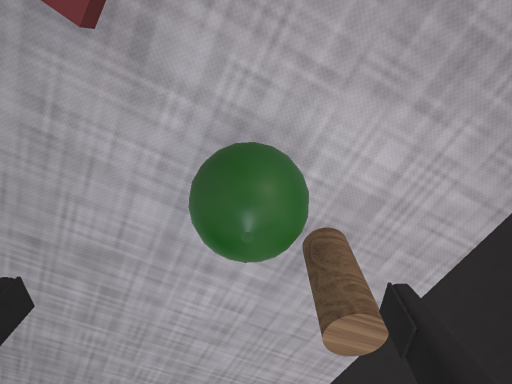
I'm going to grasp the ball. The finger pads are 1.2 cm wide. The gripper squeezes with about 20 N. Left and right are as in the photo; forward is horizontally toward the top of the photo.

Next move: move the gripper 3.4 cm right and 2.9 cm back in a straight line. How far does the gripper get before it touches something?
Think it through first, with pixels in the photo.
Path of the gripper's tip: [205, 294] to [311, 355]
Height above the table: 8.4 cm to 8.4 cm
Nothing is in the way.
Answer: All the way
